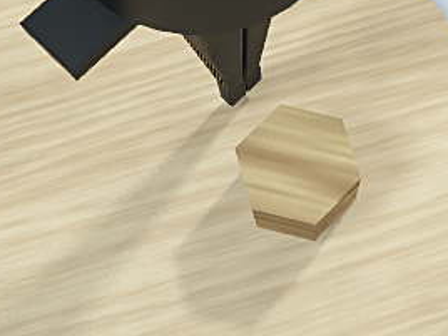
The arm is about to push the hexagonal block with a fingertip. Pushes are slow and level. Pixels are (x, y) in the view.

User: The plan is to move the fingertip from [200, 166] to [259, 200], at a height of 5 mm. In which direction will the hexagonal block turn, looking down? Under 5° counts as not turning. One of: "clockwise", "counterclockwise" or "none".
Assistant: counterclockwise
